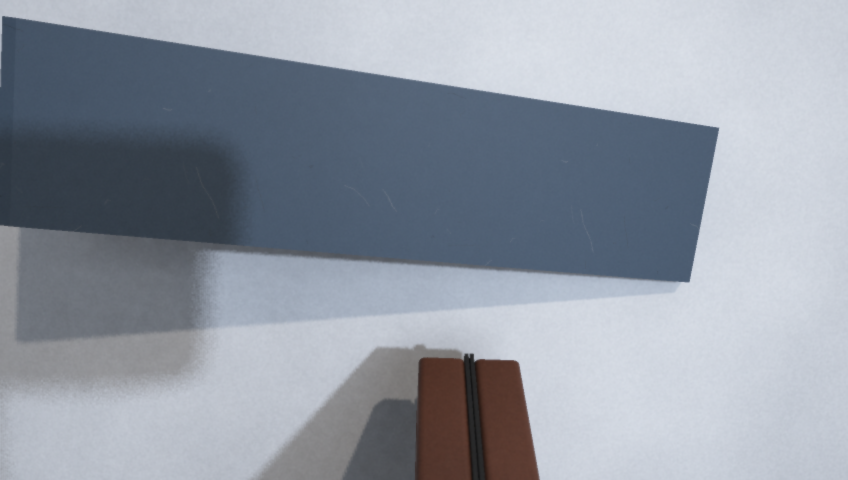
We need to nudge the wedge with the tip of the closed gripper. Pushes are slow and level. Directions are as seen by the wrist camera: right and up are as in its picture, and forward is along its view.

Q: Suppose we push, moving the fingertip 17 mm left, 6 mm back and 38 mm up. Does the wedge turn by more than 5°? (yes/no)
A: yes

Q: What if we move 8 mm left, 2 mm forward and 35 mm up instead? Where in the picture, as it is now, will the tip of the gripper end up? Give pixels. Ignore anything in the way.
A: [420, 206]
